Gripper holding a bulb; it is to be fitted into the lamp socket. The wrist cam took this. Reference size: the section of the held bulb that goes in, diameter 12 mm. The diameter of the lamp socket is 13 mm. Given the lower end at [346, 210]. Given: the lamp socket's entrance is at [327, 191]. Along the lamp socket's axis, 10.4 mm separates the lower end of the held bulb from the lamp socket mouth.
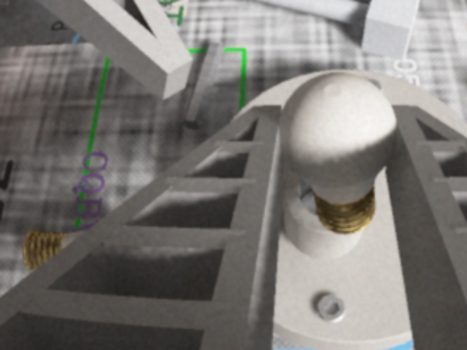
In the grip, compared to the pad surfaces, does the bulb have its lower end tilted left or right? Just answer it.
right

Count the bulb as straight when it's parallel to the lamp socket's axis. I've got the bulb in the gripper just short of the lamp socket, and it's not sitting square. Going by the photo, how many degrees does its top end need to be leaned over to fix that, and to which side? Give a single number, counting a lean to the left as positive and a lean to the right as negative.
-9°

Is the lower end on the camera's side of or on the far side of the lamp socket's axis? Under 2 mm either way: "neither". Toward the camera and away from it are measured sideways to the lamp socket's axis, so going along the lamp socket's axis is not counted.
camera's side

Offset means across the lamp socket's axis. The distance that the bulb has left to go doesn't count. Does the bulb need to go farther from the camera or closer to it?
Farther from the camera, by 8.4 mm.

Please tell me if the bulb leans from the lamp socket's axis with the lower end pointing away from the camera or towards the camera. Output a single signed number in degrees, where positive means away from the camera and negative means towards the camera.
-8

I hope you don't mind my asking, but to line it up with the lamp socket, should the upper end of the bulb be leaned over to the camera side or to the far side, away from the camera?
Camera side
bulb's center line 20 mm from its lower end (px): [339, 148]
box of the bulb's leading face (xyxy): [317, 186, 375, 235]
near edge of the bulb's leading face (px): [342, 235]
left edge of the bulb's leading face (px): [317, 208]
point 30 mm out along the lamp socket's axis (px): [335, 119]
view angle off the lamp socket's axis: 25°
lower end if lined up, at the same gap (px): [330, 170]
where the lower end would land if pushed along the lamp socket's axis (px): [342, 229]
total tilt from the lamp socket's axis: 12°
